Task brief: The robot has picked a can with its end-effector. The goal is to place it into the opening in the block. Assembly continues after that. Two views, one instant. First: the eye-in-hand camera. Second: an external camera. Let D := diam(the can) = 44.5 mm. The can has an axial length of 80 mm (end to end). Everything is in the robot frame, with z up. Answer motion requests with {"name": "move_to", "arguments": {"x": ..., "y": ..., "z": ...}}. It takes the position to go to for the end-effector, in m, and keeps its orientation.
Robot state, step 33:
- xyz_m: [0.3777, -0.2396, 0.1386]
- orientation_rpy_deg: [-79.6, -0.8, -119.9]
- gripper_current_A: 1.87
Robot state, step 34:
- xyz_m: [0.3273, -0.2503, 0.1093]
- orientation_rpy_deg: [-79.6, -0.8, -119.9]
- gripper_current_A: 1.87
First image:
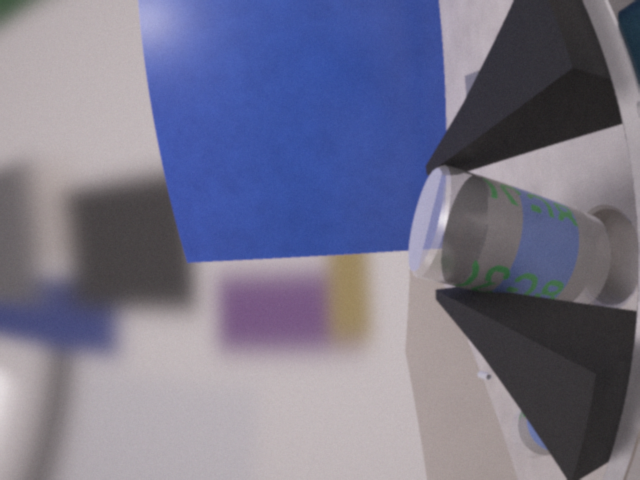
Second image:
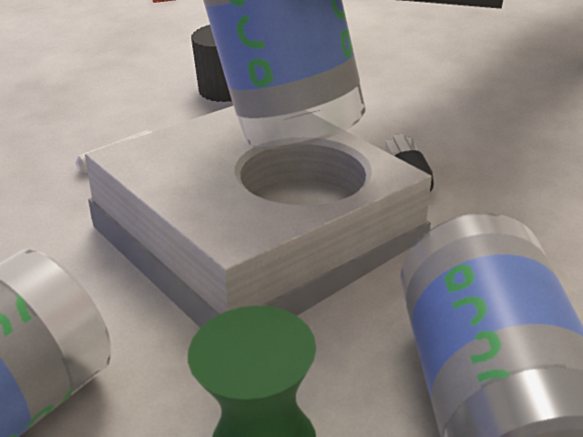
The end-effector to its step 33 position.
{"name": "move_to", "arguments": {"x": 0.3777, "y": -0.2396, "z": 0.1386}}
